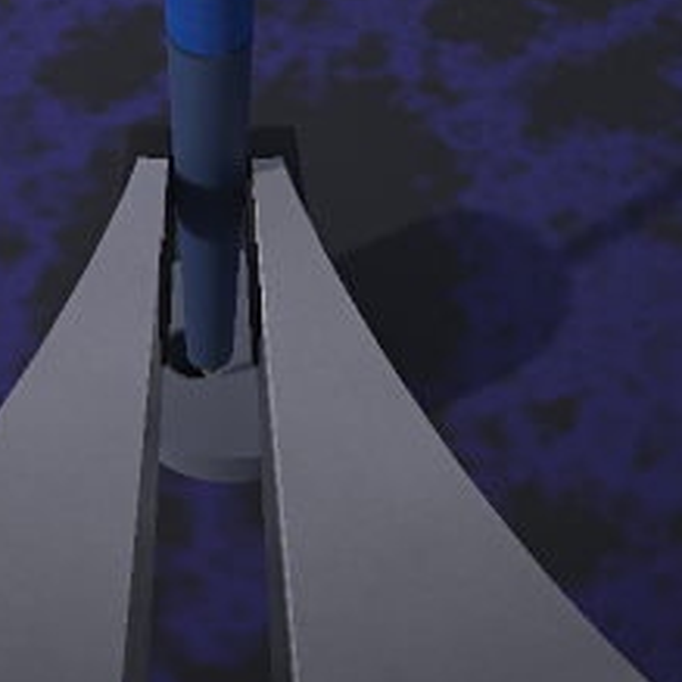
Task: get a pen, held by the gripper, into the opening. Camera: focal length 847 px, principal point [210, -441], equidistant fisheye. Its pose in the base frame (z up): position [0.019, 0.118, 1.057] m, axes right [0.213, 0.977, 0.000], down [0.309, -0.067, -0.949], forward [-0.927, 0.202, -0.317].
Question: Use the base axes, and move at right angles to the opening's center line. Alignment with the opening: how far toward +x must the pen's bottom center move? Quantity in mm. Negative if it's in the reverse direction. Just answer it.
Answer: -6.8

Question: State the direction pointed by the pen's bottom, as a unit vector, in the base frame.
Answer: [0.00, 0.00, -1.00]

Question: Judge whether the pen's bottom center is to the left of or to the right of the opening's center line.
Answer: Right

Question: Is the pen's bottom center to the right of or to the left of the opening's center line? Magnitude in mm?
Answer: Right, 2.6 mm

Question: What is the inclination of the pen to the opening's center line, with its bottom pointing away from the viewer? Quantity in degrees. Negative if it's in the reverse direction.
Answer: 0

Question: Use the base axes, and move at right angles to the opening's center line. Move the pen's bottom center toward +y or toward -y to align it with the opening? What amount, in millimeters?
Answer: -y, 1.3 mm

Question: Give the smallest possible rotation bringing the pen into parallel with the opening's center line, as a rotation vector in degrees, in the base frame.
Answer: [0, 0, 0]

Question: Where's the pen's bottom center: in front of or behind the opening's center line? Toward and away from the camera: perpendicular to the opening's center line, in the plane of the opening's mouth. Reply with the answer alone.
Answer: In front

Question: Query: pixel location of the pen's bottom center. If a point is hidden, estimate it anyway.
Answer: [210, 375]

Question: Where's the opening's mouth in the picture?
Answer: [196, 351]

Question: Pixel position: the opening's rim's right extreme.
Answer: [227, 350]

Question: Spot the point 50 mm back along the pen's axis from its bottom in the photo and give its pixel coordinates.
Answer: [210, 296]

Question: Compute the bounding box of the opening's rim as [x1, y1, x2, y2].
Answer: [166, 326, 227, 376]

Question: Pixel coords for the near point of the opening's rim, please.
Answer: [197, 376]

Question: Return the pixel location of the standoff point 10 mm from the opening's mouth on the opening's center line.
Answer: [196, 337]

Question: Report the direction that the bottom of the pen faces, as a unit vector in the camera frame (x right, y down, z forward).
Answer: [0.00, 0.95, 0.32]

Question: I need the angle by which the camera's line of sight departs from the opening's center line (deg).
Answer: 18 deg

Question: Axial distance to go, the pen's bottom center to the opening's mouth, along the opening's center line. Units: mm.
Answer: 1.1 mm

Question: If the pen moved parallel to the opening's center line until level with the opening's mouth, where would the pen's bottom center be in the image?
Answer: [210, 377]

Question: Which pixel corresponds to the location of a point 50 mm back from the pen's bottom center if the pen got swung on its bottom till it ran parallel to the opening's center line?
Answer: [210, 296]

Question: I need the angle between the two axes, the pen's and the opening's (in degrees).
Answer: 0 deg
